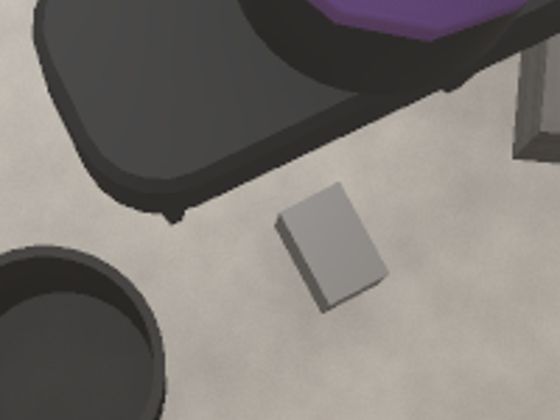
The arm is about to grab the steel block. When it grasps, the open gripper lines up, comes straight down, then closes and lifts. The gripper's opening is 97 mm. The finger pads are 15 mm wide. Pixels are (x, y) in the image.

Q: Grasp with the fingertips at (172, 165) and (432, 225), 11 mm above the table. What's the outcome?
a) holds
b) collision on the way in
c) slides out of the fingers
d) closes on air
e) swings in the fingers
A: c
